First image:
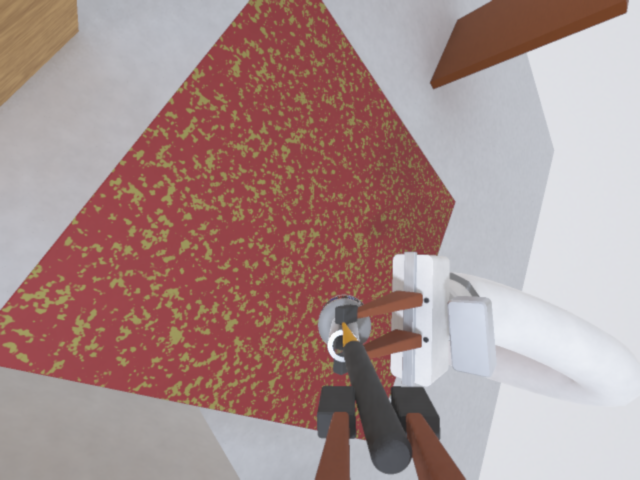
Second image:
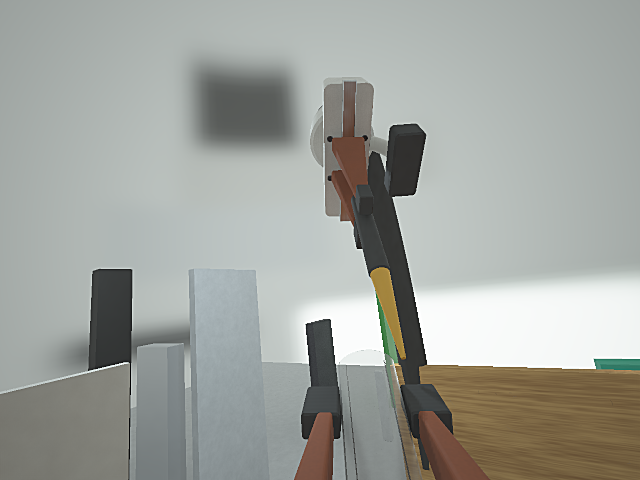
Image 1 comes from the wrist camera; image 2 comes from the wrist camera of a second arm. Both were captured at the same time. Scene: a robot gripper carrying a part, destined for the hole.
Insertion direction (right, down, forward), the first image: [0.10, 0.02, 1.00]
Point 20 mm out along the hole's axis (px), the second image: [358, 319]
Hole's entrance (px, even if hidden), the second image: [365, 365]
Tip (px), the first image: [343, 323]
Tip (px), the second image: [403, 358]
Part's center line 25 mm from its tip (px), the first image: [349, 339]

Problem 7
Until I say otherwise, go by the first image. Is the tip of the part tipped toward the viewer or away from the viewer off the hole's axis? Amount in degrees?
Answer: 2° toward

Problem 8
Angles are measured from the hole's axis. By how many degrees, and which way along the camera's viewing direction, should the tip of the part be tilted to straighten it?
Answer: 2° away from the camera
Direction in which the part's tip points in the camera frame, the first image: [-0.03, -0.01, 1.00]

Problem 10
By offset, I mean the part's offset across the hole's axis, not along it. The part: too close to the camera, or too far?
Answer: Too close

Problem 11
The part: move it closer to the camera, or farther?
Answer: Farther
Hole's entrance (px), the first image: [343, 345]
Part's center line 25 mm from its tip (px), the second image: [387, 299]
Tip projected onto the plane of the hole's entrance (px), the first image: [343, 322]
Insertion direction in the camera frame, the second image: [0.01, 0.57, -0.82]
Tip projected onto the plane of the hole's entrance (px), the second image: [405, 363]

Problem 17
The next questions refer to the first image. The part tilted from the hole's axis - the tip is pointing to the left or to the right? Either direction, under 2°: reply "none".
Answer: Left

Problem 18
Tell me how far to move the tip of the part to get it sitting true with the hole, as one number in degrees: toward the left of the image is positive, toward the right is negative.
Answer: -7°
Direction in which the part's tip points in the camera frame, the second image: [0.05, 0.67, -0.74]

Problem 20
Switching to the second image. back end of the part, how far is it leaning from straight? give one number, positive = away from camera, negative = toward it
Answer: -8°

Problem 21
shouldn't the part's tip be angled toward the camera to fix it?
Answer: yes
